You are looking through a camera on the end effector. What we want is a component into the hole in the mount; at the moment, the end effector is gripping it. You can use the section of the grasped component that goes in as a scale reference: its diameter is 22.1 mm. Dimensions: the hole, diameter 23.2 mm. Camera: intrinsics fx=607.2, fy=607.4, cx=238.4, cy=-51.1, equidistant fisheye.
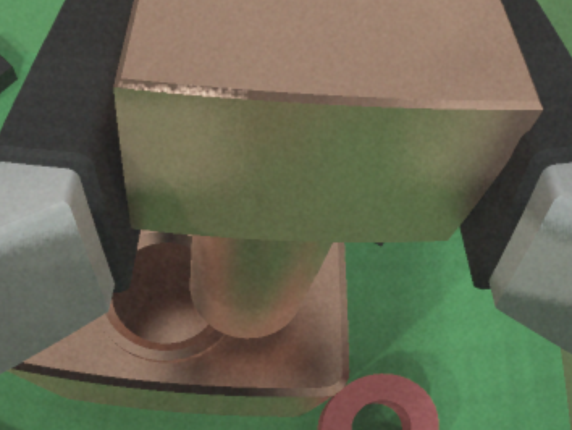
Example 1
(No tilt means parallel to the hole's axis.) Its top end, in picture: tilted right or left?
right
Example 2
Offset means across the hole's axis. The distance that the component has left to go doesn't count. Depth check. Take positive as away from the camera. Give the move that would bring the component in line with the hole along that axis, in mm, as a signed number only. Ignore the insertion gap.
+4
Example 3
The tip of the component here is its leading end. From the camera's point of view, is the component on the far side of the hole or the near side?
The near side
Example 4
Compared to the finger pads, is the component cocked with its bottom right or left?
Left
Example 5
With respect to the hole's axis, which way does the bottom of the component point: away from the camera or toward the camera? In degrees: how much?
Toward, 4°
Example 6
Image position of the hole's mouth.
[164, 289]
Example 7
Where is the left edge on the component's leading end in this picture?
[190, 291]
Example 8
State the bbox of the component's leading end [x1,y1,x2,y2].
[190, 237, 302, 338]
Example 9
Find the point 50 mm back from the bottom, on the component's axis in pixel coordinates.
[283, 149]
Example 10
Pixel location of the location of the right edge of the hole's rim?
[220, 283]
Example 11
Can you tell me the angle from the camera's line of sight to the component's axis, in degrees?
21°
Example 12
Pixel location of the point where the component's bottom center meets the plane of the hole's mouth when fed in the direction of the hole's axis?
[246, 297]
